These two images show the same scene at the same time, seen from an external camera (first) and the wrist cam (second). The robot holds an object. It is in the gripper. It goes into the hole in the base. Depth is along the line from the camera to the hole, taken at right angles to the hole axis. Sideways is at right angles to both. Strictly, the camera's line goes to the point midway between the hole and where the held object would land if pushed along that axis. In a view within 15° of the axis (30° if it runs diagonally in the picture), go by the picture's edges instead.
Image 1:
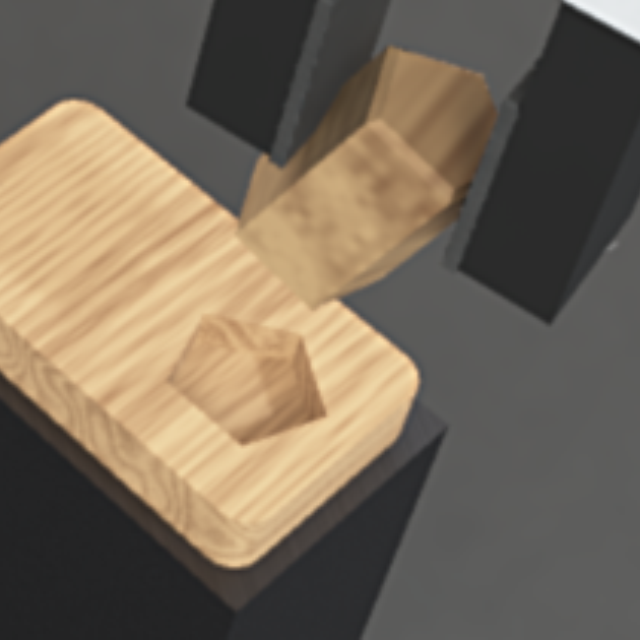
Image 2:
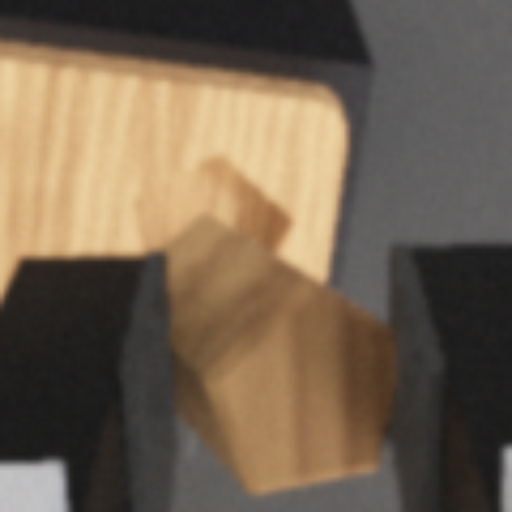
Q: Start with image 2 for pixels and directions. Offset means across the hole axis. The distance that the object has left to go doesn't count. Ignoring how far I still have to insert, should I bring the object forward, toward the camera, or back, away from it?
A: I should bring it back.

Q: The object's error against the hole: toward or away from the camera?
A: Toward

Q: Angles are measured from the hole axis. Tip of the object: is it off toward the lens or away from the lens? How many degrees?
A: Away from the lens, 7°

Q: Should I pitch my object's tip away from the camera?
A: No.

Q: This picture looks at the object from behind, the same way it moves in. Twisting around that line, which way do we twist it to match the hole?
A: Clockwise.

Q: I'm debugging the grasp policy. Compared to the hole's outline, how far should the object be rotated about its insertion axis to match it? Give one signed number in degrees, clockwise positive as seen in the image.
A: 9°

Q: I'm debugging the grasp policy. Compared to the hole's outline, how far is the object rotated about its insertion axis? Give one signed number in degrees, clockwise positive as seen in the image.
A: -9°

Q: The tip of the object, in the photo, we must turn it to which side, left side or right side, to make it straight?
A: right

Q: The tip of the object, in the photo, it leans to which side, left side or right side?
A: left

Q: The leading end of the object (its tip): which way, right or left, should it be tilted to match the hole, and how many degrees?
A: Right, 20°
